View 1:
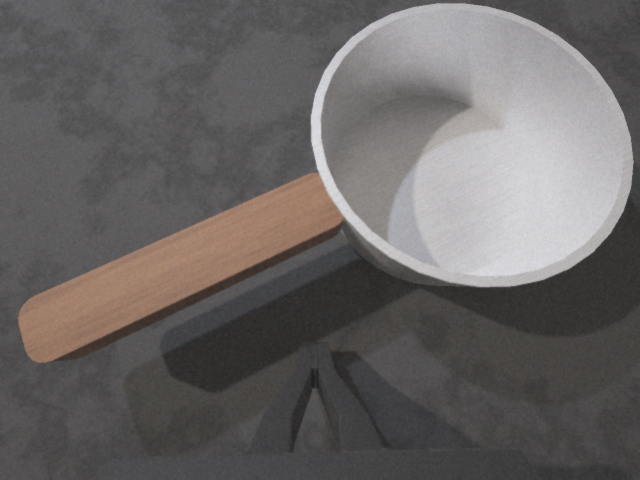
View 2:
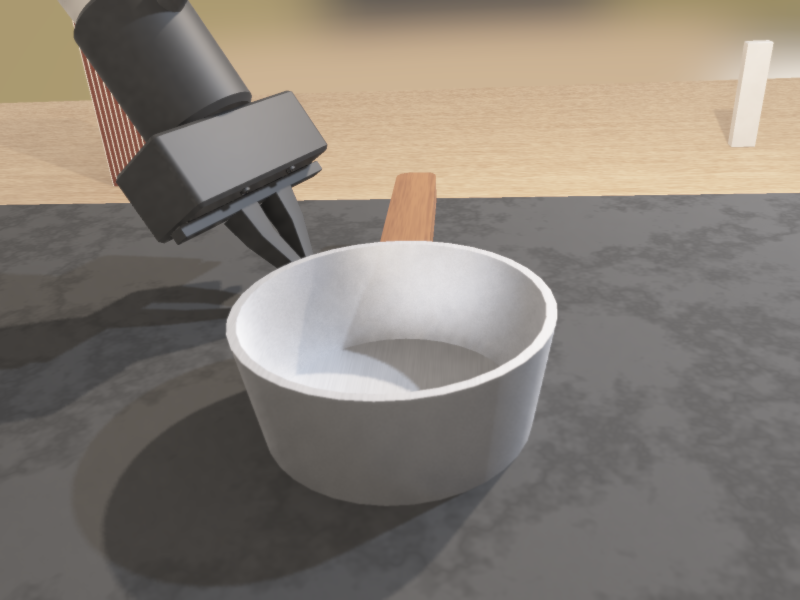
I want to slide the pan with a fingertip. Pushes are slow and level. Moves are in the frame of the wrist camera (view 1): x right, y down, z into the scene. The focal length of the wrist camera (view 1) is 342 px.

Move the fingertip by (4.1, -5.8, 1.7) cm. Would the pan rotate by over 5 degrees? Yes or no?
No

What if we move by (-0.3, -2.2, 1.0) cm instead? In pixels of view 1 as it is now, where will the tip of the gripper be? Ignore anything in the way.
(308, 294)
